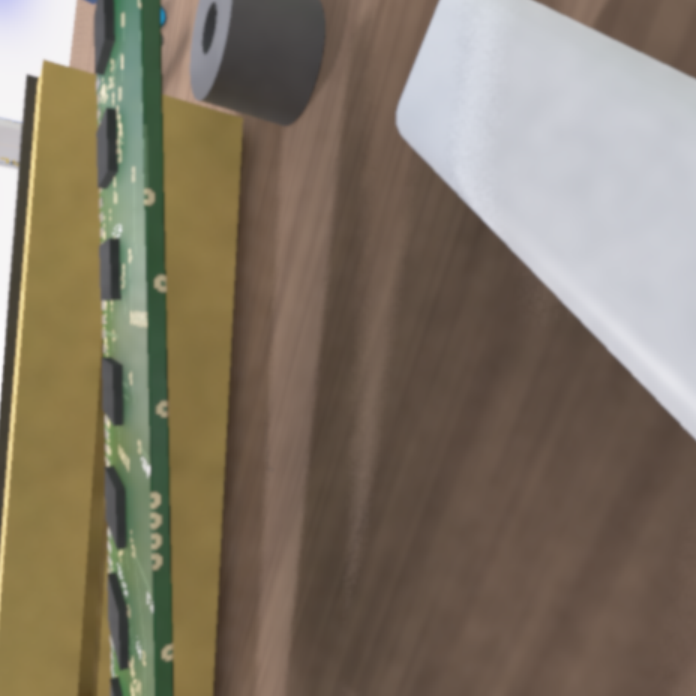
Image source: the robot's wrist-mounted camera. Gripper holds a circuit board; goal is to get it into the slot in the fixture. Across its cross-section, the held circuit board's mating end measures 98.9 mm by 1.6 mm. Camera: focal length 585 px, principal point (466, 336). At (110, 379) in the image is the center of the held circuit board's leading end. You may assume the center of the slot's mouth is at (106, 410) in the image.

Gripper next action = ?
Swing the circuit board's back end 3 deg right and 5 deg toward the top of the picture, pivoting on its leading end. Roll it 5 deg clockwise, as seen from its back end. Shift the circuit board 3 mm right and 6 mm toward the bottom of the picture. Then push it straight in.

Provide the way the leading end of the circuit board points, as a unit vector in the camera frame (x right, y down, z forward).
[-0.60, -0.04, 0.80]

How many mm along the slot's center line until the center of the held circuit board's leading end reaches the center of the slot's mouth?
Hard to tell from nearly end-on: about 21 to 34 mm. A side view would help.

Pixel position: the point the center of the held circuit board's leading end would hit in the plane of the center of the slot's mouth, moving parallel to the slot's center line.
(88, 377)
